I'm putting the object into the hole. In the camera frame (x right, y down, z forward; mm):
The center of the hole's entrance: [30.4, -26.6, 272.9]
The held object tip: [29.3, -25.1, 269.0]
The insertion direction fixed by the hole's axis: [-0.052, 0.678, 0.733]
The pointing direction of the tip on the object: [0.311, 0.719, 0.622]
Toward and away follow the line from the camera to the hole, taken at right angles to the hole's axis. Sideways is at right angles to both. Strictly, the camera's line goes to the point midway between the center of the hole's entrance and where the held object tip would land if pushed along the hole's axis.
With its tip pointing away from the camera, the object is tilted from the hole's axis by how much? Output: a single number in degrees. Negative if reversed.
-2.2
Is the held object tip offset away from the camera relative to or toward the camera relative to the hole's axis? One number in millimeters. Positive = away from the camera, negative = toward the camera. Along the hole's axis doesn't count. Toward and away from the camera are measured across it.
-3.9
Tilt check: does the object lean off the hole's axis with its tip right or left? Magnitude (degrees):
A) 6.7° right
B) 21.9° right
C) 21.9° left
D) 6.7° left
B
